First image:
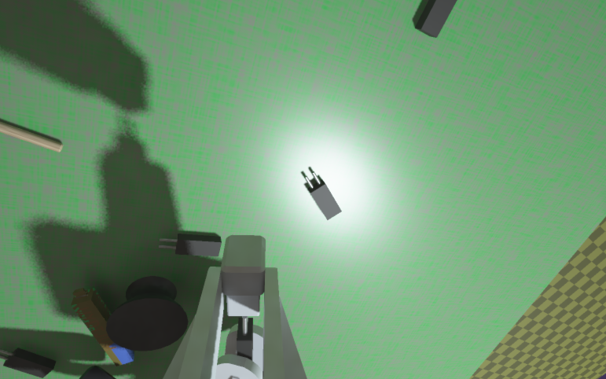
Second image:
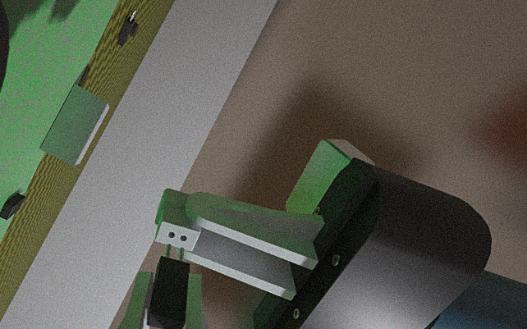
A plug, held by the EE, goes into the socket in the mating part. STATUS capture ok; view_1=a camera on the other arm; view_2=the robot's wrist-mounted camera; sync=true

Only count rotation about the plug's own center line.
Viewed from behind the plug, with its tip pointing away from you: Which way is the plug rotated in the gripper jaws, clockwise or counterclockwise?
clockwise
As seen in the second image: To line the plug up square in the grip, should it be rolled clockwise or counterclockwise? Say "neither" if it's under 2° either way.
counterclockwise
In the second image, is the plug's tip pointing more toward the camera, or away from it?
away
